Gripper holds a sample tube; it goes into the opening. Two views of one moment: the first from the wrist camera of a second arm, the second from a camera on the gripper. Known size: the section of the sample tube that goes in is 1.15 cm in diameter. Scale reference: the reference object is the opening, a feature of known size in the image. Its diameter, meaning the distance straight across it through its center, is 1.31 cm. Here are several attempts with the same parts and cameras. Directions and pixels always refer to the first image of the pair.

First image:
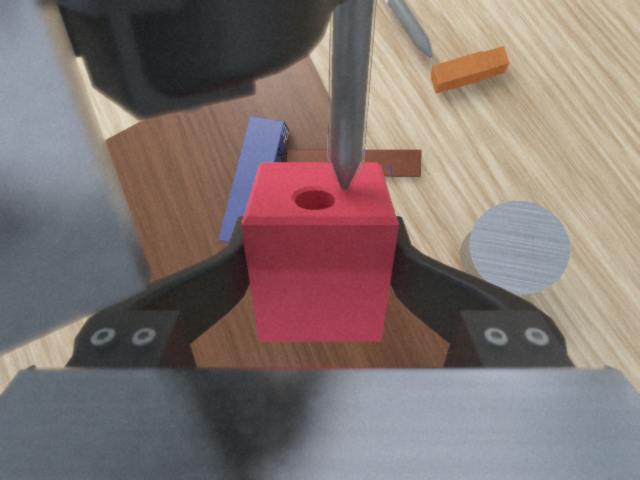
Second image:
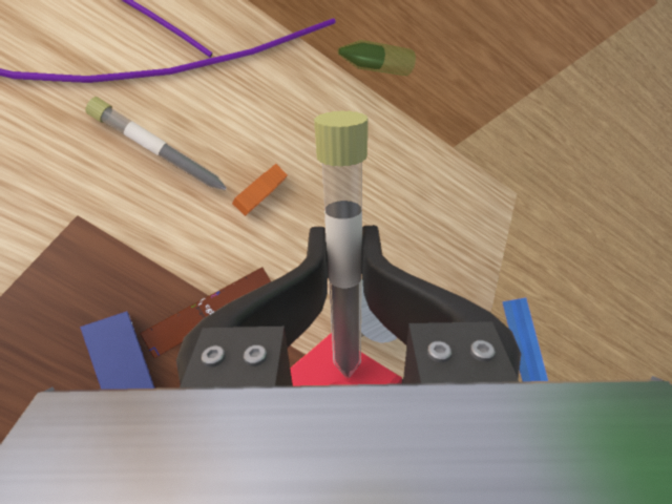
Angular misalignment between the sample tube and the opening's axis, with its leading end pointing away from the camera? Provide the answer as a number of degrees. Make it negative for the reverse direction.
0
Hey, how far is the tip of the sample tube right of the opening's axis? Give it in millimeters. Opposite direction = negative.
+9.4
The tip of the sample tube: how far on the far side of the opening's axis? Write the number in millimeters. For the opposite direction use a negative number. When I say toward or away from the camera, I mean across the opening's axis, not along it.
+4.8
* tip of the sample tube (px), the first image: (344, 189)
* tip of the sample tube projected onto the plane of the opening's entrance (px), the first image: (344, 190)

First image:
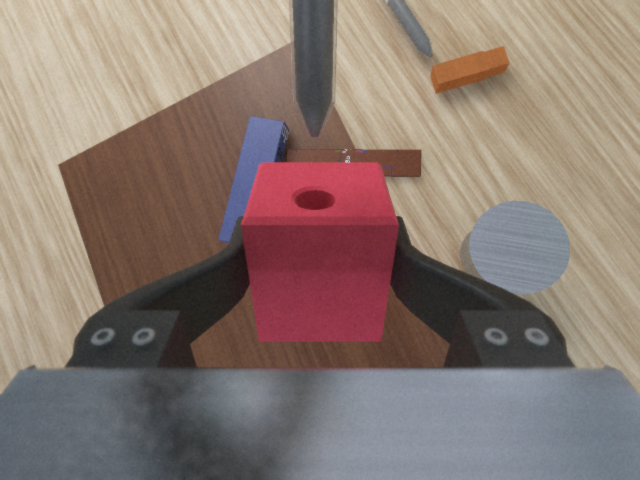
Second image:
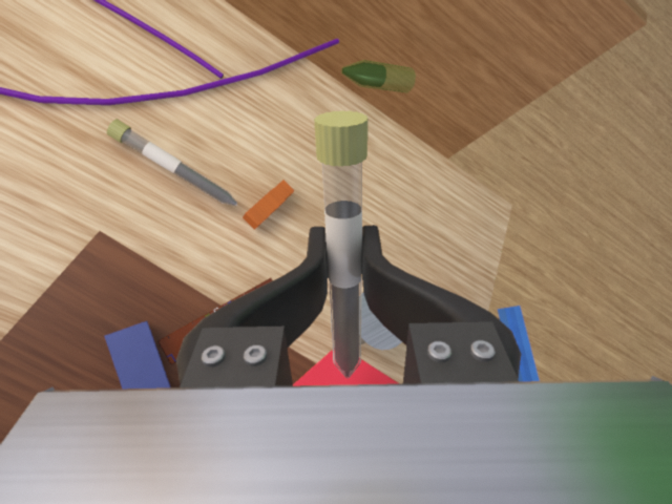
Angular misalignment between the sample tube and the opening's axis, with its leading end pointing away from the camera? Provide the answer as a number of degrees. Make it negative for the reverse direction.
0
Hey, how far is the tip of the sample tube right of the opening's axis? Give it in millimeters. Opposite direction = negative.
0.0
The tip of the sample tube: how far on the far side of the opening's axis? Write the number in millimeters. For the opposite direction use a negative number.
0.0
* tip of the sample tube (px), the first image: (314, 138)
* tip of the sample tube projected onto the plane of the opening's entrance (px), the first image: (315, 197)

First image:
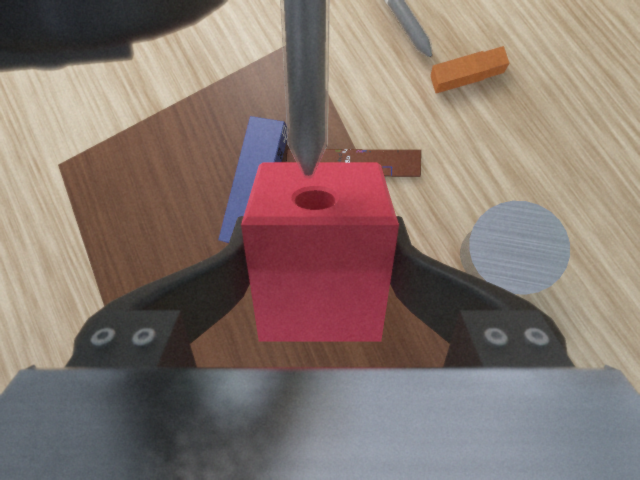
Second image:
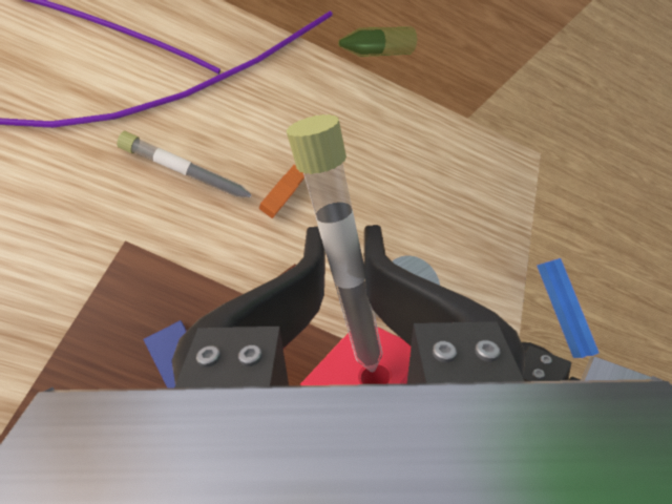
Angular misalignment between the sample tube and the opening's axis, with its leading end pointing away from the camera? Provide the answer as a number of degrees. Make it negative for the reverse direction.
0
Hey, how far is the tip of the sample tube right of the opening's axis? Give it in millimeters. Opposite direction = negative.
-2.0
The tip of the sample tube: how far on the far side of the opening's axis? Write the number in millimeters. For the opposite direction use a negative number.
-1.5
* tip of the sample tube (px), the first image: (308, 176)
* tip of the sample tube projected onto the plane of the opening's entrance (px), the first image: (308, 199)

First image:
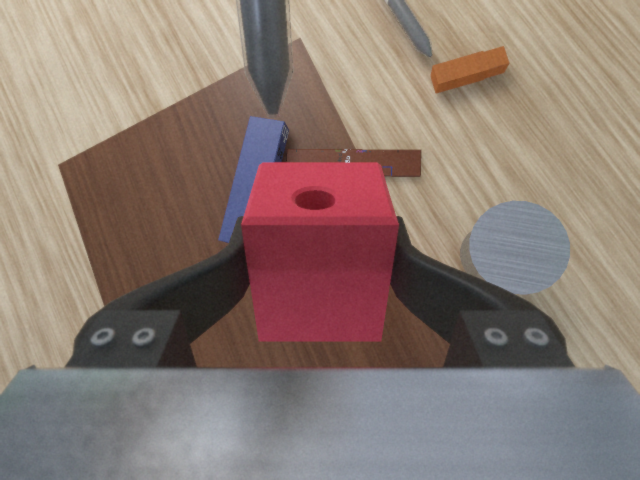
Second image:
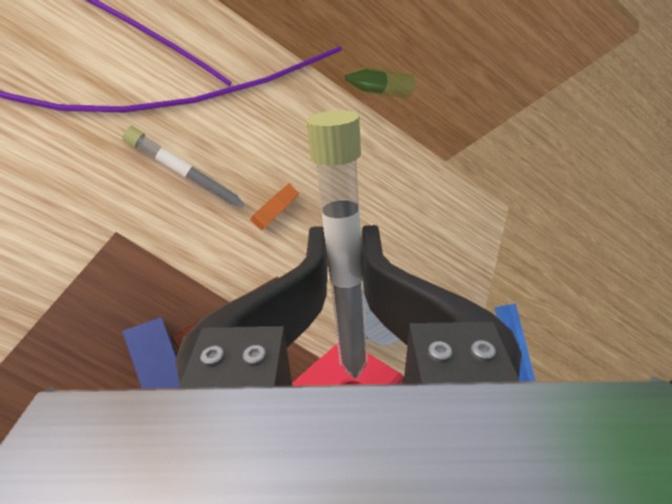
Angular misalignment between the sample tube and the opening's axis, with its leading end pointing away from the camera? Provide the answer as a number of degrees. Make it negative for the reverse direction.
-3
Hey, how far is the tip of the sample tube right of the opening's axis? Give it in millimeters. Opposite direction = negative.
-10.8
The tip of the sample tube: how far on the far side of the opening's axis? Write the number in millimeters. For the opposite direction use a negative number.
-8.9
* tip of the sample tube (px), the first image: (273, 116)
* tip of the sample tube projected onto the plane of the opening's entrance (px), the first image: (280, 213)

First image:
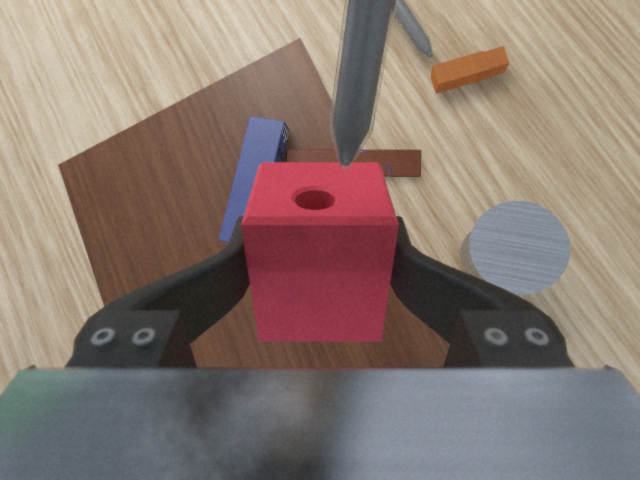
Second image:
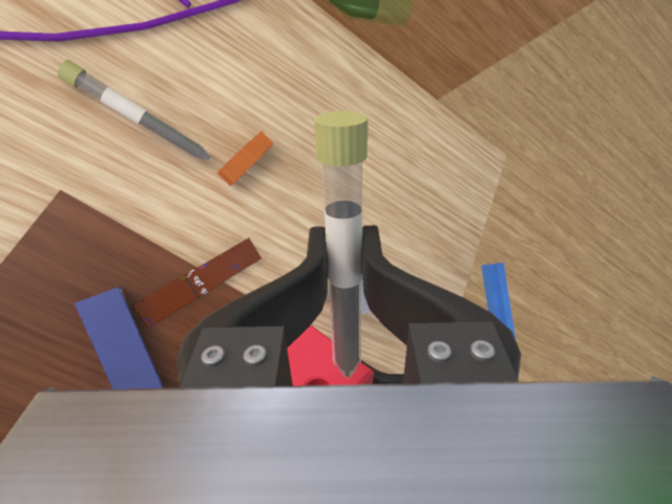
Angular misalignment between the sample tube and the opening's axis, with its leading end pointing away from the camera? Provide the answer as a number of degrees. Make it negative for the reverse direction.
-8
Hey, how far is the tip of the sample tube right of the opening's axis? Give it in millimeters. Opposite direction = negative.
+8.5
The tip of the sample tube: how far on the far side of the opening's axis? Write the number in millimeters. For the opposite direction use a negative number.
-9.9
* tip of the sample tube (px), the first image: (344, 167)
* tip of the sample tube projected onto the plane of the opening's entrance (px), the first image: (342, 214)

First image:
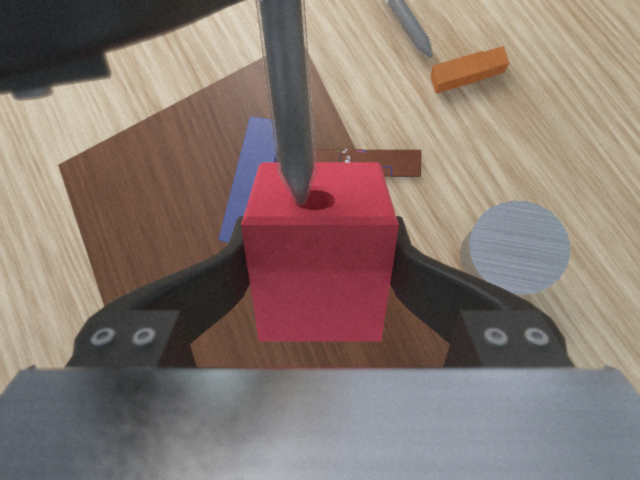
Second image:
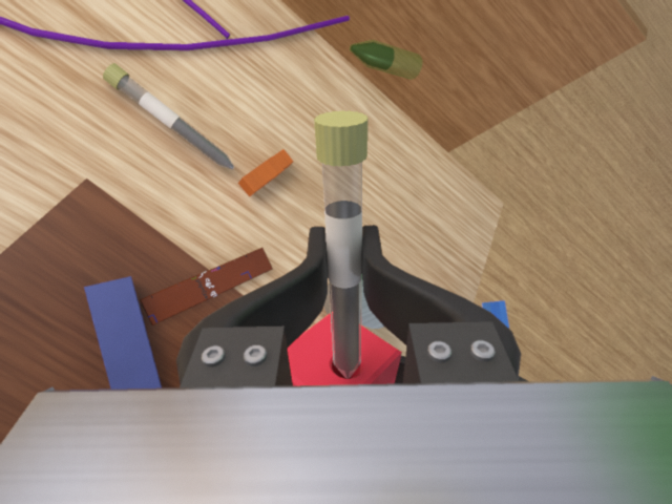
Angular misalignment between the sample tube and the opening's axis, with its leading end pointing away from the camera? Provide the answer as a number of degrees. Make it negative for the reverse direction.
-5
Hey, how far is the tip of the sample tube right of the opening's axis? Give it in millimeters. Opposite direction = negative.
-4.5
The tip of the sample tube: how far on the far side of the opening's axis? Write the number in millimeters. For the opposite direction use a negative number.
-4.0
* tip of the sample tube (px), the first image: (300, 203)
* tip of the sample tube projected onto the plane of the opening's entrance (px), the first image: (300, 204)
